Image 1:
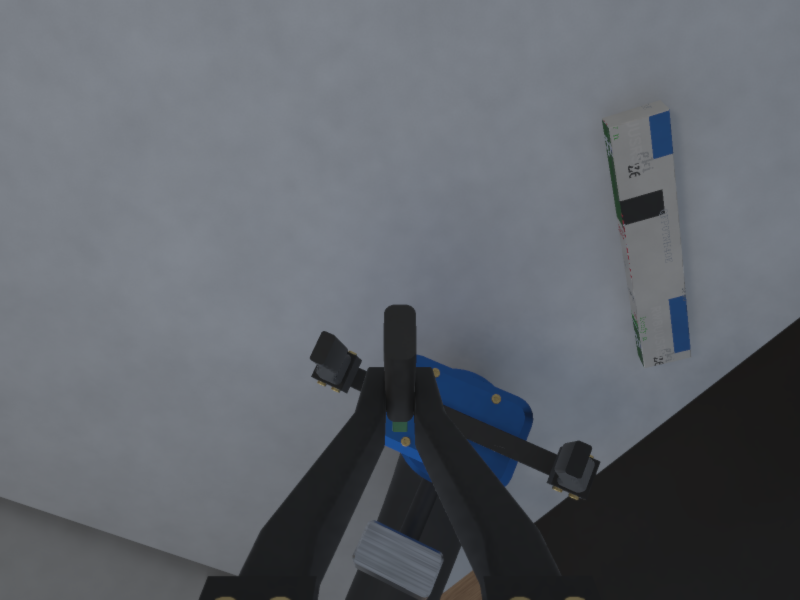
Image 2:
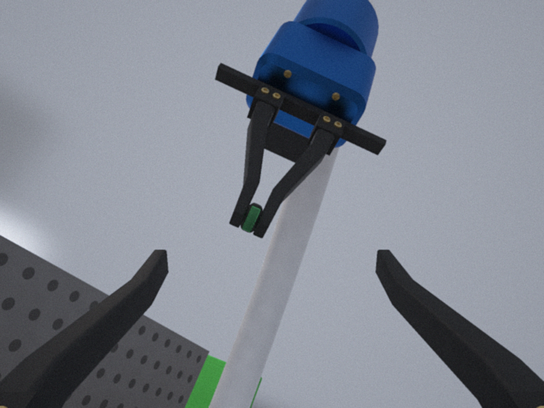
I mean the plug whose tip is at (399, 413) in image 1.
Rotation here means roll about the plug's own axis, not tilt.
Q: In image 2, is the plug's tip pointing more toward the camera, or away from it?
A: Toward
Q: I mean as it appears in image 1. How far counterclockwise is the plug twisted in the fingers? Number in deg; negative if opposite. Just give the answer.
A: 0.1
